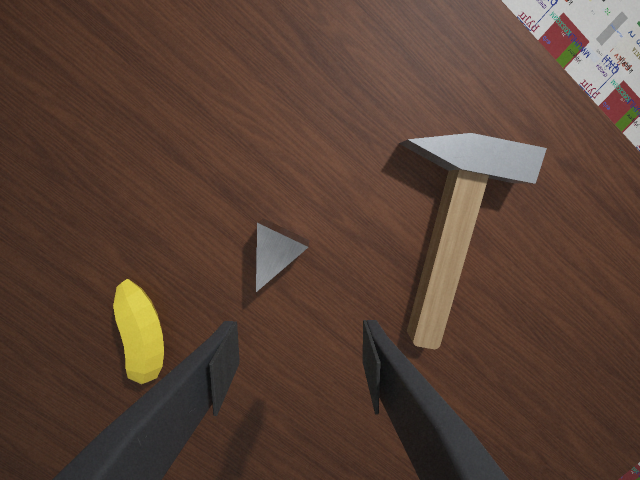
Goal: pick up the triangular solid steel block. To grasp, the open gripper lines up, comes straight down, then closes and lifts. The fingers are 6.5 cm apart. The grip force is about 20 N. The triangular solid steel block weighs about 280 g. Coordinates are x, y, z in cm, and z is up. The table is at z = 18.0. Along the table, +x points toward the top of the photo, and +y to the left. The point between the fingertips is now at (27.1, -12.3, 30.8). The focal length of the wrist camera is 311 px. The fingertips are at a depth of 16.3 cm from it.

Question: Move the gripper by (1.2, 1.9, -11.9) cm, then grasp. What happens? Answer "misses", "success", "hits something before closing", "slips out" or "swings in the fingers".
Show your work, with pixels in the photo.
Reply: Open fingertips: (250, 260) and (323, 260)
Their height above the table: 0.9 cm
Way in: clear.
The fingers overlap it by 2.0 cm from their tips.
Width at the pads: 3.4 cm
Once gripped, the pads press on it about 25° from head-on.
Weight: about 280 g
Center of mass: (276, 250), 1.0 cm horizontally from the middle of where it's gripped
The pads can hold that.
Answer: success
